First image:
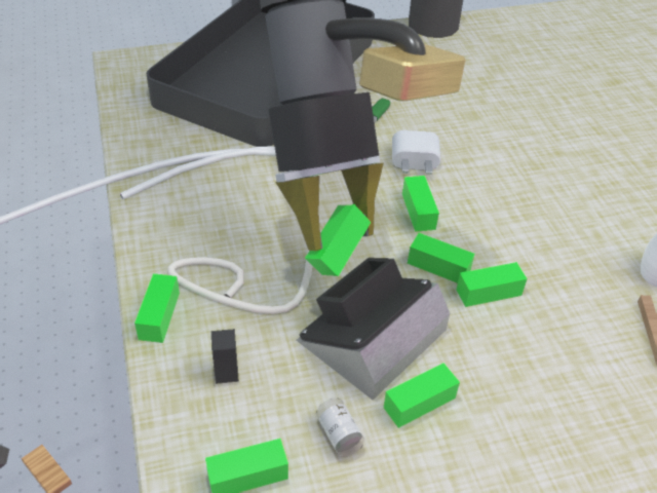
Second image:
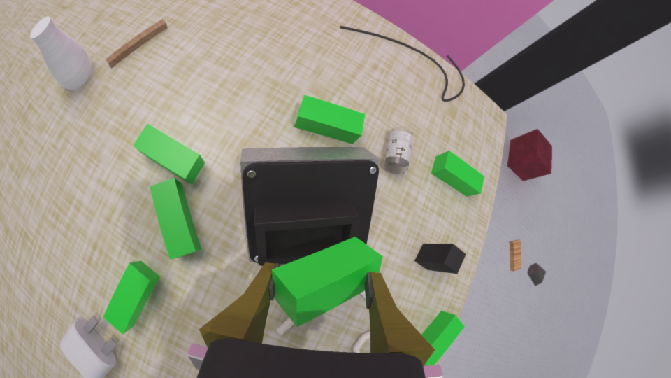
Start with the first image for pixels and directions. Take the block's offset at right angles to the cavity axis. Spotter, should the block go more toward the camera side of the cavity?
No
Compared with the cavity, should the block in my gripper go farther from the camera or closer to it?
It should go farther from the camera.
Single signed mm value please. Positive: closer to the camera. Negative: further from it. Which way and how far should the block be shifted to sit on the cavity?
-1.3
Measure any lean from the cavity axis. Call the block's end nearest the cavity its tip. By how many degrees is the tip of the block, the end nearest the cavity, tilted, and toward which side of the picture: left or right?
18° to the right
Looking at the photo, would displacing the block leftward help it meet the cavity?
Yes
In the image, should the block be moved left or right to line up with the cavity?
Left
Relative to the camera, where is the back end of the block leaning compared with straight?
Toward the camera
